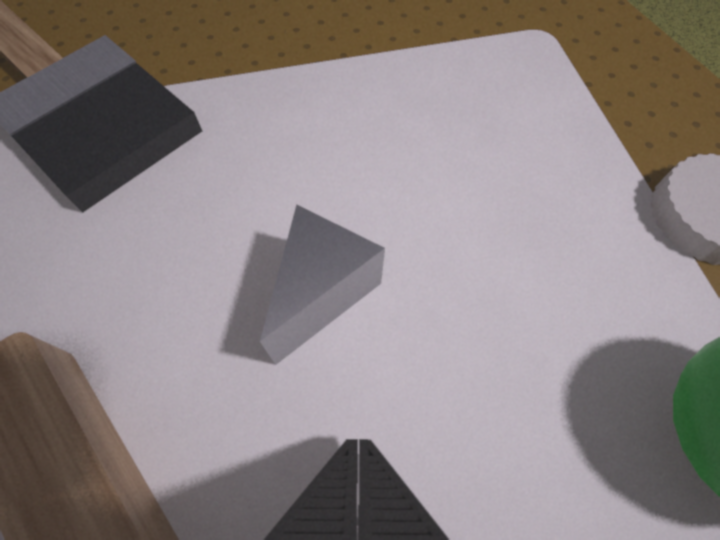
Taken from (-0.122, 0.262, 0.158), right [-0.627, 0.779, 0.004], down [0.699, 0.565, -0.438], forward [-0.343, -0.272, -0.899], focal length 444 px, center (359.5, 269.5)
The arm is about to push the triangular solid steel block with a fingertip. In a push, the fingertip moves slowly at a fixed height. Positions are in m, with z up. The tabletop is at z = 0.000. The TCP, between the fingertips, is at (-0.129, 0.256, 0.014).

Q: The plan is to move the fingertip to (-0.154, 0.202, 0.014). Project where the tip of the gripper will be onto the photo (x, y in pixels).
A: (285, 288)

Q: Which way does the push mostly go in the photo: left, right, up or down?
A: up

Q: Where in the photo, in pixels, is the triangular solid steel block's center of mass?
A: (318, 279)

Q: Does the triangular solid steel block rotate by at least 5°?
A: Yes
